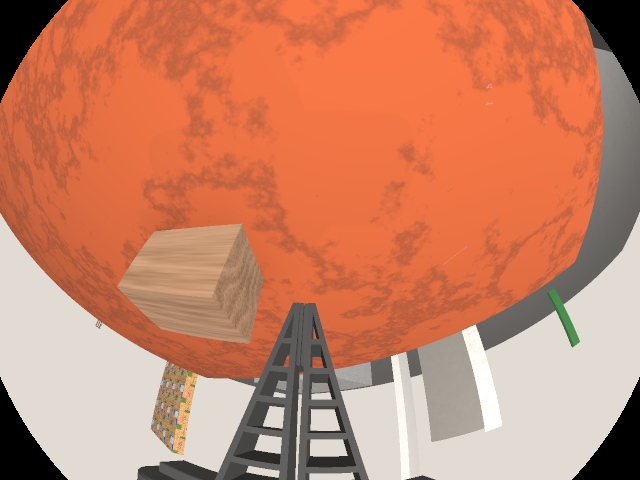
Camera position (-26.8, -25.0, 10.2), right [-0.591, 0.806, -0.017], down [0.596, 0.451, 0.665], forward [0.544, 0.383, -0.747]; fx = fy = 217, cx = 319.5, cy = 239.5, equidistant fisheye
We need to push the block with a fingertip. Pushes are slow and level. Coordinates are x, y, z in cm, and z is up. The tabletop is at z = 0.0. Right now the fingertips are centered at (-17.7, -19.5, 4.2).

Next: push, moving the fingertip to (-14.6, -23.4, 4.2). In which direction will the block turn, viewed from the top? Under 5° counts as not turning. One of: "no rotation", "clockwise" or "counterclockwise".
no rotation

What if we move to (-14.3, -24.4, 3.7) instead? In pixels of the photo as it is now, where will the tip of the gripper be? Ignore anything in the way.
(210, 295)

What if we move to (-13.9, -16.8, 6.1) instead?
(306, 365)
